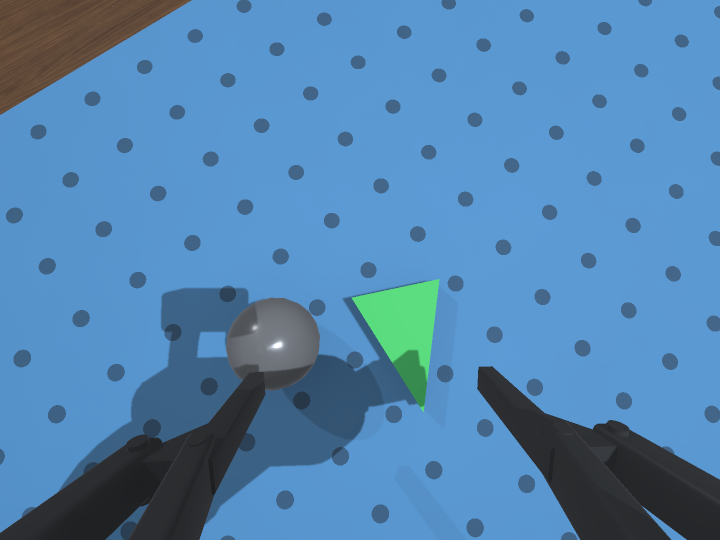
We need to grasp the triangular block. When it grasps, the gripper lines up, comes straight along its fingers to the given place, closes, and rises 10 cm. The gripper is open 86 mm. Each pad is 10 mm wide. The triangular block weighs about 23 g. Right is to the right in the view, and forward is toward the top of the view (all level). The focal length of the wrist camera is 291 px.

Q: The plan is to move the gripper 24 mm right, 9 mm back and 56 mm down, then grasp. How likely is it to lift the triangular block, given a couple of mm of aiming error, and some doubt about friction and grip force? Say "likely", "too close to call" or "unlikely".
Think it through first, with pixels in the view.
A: Open fingertips: [333, 373] and [477, 369]
Their height above the table: 6 mm
Way in: clear.
The fingers overlap it by 10 mm from their tips.
Width at the pads: 18 mm
Once gripped, the pads press on it about 20° from head-on.
Weight: about 23 g
Center of mass: [402, 327]
The pads can hold that.
Answer: likely
